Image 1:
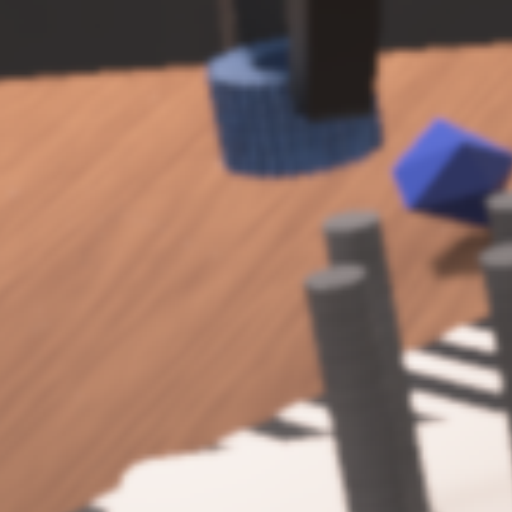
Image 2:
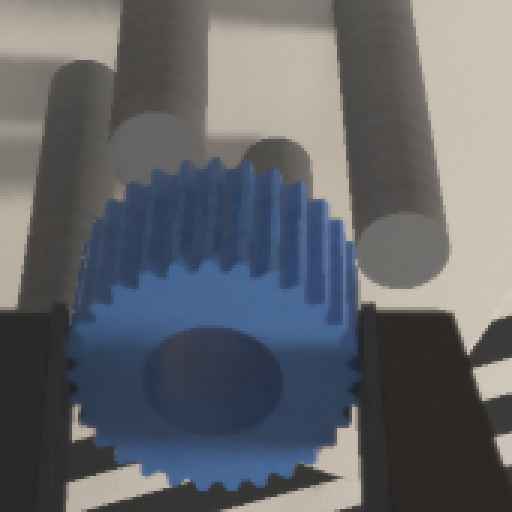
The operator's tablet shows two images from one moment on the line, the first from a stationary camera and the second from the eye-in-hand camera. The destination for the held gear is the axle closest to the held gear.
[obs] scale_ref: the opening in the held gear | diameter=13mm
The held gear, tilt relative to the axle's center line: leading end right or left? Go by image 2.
right
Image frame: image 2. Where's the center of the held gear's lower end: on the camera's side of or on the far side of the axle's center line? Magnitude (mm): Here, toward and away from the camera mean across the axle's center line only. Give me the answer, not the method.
0.5 mm to the far side
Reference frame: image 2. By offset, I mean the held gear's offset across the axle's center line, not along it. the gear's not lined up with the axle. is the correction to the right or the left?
to the left
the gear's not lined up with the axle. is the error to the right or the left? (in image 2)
to the right
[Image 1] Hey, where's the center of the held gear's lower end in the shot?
[304, 151]
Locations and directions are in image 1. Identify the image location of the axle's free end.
[334, 276]
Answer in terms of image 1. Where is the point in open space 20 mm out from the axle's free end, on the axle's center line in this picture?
[313, 165]
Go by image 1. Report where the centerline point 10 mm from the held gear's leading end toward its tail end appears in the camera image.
[294, 95]
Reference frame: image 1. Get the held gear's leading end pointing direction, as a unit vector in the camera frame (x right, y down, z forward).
[0.08, 0.93, 0.36]
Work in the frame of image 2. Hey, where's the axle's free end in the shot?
[156, 155]
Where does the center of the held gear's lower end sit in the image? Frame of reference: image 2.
[220, 275]
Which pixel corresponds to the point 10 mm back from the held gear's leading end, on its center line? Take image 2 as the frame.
[215, 338]
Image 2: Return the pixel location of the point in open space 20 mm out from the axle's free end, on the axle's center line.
[150, 265]
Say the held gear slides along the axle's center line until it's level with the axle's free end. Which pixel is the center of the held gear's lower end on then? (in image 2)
[221, 161]
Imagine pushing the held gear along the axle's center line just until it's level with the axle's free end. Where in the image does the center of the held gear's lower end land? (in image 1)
[325, 265]
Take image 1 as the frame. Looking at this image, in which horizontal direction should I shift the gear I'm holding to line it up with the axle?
To the right.
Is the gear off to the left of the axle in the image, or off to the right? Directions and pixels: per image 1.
It's off to the left.
